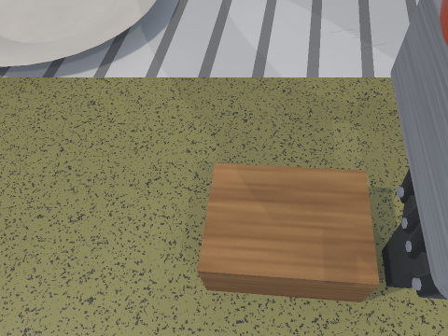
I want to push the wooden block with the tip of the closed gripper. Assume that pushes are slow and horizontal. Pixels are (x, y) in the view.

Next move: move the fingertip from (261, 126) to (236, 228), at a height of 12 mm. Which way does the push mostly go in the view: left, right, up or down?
down

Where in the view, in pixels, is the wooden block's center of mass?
(285, 230)

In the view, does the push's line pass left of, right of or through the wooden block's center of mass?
Left of it

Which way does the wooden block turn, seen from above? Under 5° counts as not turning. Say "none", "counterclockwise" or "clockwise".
counterclockwise
